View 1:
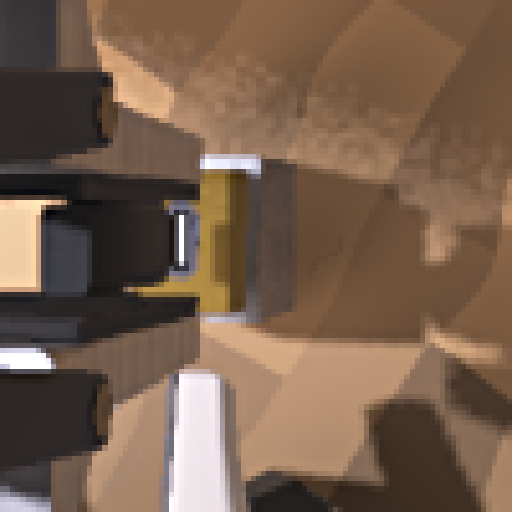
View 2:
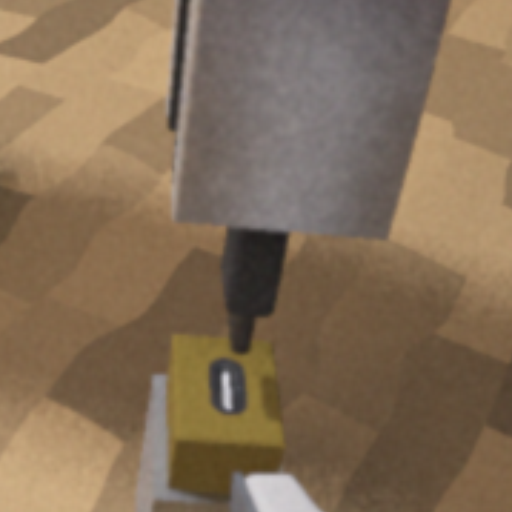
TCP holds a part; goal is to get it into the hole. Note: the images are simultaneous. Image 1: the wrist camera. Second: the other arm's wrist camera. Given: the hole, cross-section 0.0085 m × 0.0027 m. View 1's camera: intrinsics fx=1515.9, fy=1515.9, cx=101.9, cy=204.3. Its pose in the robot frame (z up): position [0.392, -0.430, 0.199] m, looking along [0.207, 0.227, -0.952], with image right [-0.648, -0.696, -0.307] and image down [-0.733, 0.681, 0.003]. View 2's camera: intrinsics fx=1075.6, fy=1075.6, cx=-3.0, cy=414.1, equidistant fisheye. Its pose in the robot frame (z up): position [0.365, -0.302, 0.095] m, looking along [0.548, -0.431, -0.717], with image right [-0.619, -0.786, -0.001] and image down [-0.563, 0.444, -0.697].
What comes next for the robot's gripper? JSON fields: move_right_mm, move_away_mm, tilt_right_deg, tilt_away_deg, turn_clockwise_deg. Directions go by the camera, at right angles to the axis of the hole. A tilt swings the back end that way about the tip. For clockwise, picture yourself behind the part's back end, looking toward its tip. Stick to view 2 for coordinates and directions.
{"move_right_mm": 0.0, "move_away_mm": 0.0, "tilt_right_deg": 0, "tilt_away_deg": 0, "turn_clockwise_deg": 0}
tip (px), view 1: [163, 242]
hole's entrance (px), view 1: [180, 240]
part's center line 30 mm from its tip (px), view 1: [89, 247]
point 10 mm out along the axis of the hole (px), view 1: [161, 242]
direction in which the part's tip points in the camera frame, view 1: [0.31, 0.00, 0.95]
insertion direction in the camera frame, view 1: [0.31, 0.00, 0.95]
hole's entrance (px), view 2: [227, 386]
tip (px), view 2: [238, 334]
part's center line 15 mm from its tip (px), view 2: [256, 237]
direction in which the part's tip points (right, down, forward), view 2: [0.01, 0.70, 0.71]
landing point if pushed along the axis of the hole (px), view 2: [227, 386]
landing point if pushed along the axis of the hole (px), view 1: [180, 240]
